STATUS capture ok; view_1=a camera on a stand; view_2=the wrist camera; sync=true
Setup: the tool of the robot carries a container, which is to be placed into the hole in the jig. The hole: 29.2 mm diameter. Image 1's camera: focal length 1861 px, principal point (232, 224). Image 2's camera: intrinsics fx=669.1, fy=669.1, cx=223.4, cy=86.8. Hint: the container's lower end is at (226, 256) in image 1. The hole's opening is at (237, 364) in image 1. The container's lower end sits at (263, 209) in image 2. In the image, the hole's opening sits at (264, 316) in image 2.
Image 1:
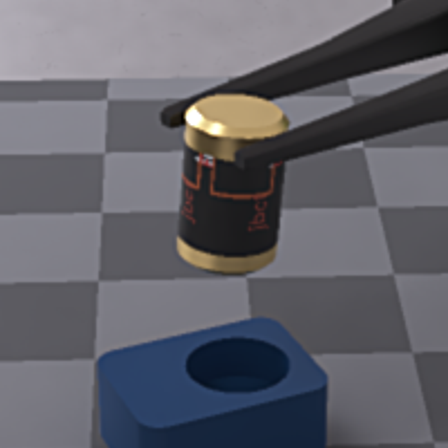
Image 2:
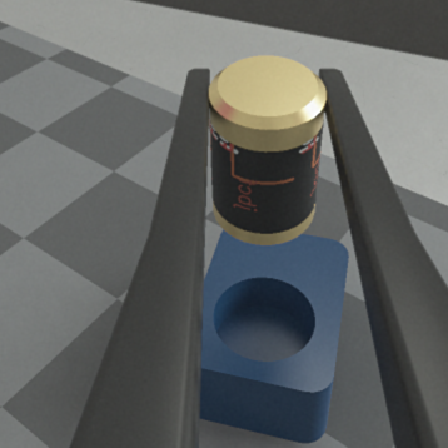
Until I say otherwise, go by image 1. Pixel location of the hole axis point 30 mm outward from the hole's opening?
(237, 269)

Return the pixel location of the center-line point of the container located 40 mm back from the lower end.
(238, 116)

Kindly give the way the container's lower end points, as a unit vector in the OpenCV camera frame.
[-0.08, 0.90, 0.42]

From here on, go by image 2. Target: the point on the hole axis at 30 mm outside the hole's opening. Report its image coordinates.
(267, 240)

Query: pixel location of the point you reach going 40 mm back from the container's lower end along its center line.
(267, 89)

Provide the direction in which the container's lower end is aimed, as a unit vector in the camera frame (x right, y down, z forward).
[0.01, 0.79, 0.61]

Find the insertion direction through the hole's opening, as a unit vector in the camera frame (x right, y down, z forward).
[0.00, 0.85, 0.53]

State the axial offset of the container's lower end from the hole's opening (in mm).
36.3 mm

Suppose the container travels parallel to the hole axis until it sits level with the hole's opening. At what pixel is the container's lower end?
(259, 302)

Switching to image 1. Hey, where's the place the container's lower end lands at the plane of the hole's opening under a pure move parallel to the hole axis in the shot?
(226, 372)

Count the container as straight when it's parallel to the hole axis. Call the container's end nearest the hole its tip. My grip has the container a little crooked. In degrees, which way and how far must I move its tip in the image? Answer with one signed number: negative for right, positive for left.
-5°

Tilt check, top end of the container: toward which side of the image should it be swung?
Left

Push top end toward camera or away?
toward

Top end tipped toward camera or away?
away

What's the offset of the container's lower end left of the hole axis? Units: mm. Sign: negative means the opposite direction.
3.1

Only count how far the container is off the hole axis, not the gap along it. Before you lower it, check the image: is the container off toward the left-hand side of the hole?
Yes

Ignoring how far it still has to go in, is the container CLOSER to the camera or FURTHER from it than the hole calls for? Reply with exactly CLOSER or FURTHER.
CLOSER

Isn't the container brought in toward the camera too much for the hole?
Yes

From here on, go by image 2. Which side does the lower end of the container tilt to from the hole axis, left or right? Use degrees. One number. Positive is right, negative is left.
0

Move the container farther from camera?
No
